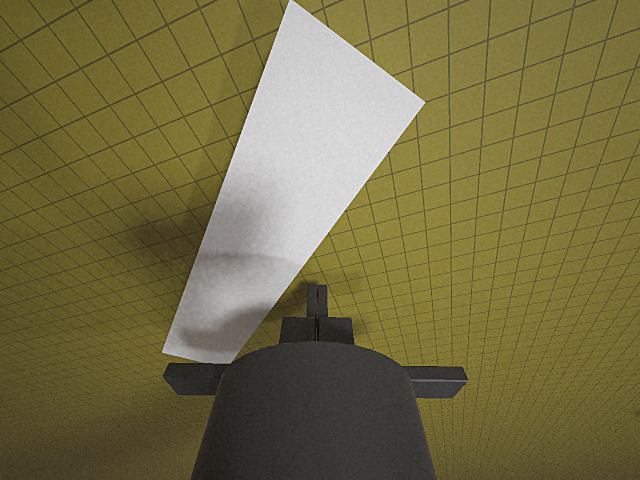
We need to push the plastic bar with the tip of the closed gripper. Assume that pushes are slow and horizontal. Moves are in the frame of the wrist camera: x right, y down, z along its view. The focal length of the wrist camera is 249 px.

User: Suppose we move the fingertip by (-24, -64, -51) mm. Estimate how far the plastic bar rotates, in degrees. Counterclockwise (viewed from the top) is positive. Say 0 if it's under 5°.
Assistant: 24
